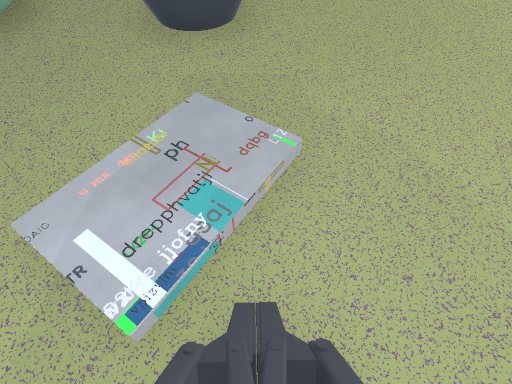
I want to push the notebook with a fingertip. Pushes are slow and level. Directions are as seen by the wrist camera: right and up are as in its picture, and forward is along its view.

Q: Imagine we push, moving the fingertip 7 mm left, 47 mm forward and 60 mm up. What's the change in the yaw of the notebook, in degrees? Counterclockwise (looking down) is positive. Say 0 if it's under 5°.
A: 13
